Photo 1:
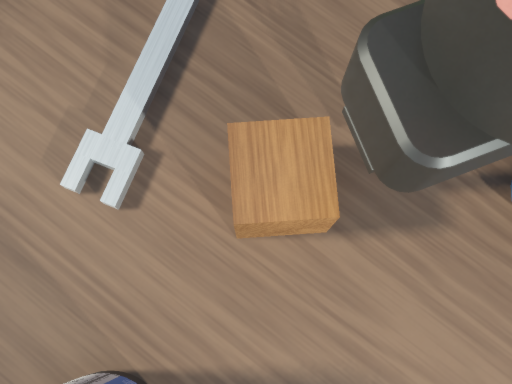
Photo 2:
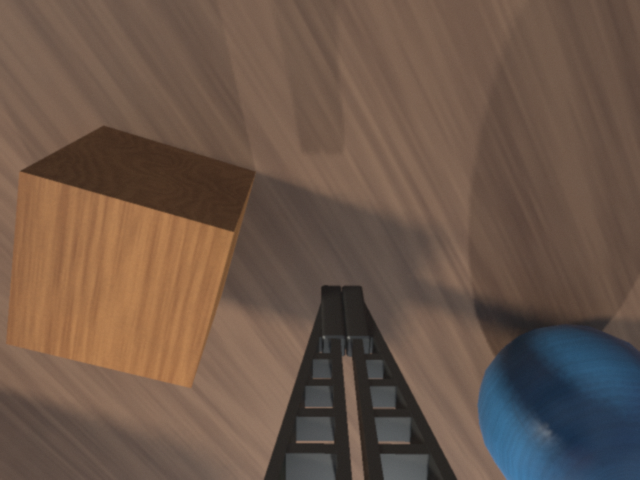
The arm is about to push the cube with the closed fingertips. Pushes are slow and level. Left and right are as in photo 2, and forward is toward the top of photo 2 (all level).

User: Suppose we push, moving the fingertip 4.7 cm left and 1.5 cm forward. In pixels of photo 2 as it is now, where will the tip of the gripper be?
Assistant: (195, 255)

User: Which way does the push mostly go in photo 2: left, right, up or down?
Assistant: left

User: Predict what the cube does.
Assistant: It slides along with almost no turn.

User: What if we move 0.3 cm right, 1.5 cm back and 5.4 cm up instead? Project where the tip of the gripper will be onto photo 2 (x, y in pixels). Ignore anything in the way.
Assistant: (361, 462)

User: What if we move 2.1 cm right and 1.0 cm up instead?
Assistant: (410, 310)

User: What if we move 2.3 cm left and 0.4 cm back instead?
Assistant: (273, 305)

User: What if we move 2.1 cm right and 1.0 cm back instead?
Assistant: (403, 319)
